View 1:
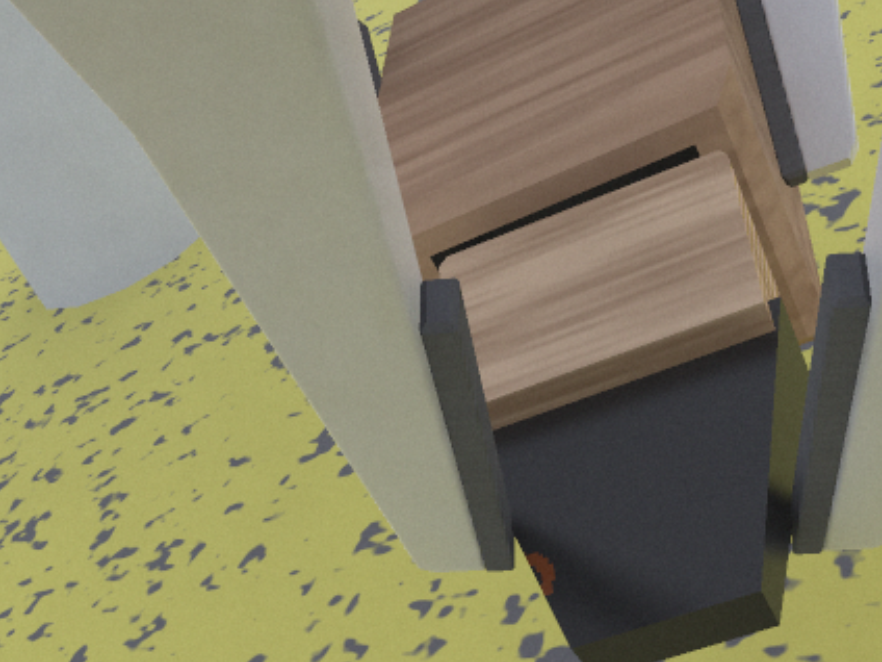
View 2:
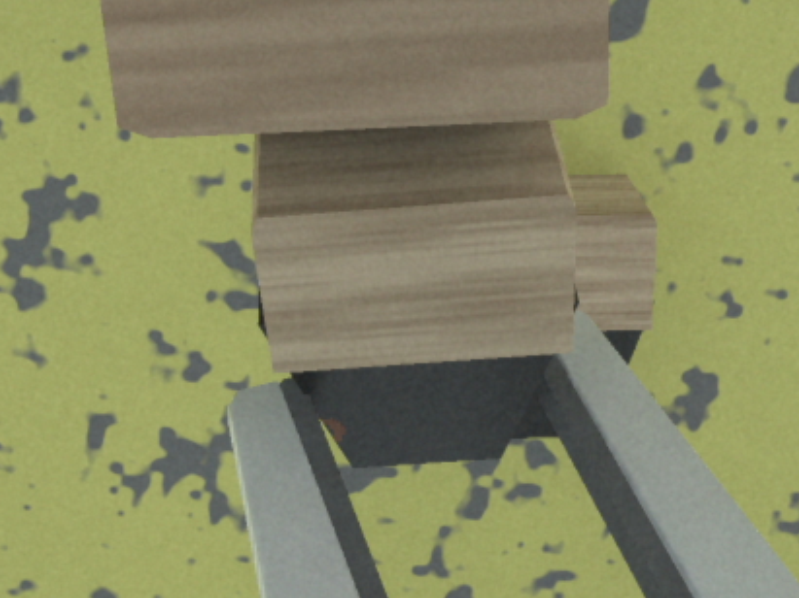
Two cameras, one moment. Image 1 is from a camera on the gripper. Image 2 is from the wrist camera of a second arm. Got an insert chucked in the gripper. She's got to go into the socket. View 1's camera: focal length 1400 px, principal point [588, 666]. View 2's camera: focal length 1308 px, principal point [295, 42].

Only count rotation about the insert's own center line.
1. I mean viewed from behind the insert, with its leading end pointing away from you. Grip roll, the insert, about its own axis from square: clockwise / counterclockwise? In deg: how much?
counterclockwise, 18°

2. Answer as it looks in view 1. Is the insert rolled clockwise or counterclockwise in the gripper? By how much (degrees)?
counterclockwise, 18°

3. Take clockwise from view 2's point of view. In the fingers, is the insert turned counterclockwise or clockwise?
clockwise

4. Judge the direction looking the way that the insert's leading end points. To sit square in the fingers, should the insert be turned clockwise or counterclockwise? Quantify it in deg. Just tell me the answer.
clockwise, 18°
